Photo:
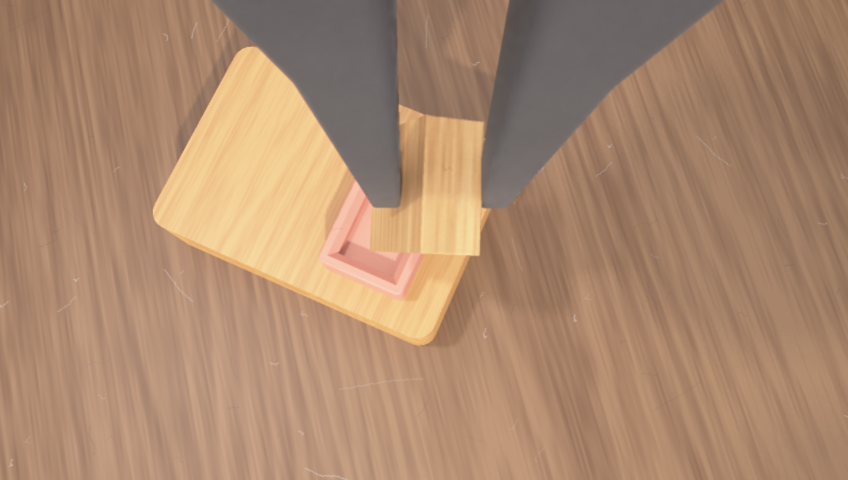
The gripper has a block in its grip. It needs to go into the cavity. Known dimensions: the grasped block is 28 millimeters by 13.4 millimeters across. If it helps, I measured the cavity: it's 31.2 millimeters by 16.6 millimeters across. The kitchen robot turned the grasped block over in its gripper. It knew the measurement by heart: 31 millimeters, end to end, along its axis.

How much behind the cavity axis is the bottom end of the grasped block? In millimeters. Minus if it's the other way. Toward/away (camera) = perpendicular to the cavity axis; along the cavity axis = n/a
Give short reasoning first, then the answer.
Leading end at (397, 194), cavity at (388, 212)
Gap along the axis ≈ 22.4 mm
Pushed straight in, it lands at (403, 218)
Its miss has a component of 9.8 px toward the viewer
Scale that way ≈ 3.51 px/mm
Offset = 9.8 / 3.51 = 2.8 mm
=> -2.8

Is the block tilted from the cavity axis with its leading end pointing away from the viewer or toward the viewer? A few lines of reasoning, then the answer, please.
Leading end at (397, 194)
30 mm back along its center line: (451, 186)
If it were straight, that would be at (387, 151)
The difference has a component of 44.0 px toward the viewer
At about 4.65 px/mm, that's 44.0 / 4.65 = 9.5 mm
Its rear end leans asin(9.5 / 30) = 18° that way, so its leading end points away from the viewer
=> away

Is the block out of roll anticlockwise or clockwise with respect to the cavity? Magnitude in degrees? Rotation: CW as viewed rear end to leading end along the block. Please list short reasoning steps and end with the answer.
Across its leading end, its midline runs from (395, 252) to (399, 137)
Matched to the cavity, that would run from (373, 246) to (421, 144)
So it's rolled about 24° anticlockwise
=> anticlockwise, 24°

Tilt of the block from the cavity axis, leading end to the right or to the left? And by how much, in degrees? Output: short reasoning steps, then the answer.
Leading end at (397, 194)
30 mm back along its center line: (451, 186)
If it were straight, that would be at (387, 151)
The difference has a component of 53.6 px to the right
At about 4.88 px/mm, that's 53.6 / 4.88 = 11.0 mm
Its rear end leans asin(11.0 / 30) = 22° that way, so its leading end points to the left
=> left, 22°

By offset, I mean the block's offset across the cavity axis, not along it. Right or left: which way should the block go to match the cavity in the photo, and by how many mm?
Left, 3.4 mm
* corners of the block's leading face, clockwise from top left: (373, 134), (425, 140), (420, 253), (369, 251)
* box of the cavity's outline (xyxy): [336, 152, 439, 275]
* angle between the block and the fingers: 30°
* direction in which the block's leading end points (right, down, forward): [-0.41, -0.01, 0.91]
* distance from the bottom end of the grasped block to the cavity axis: 4.4 mm
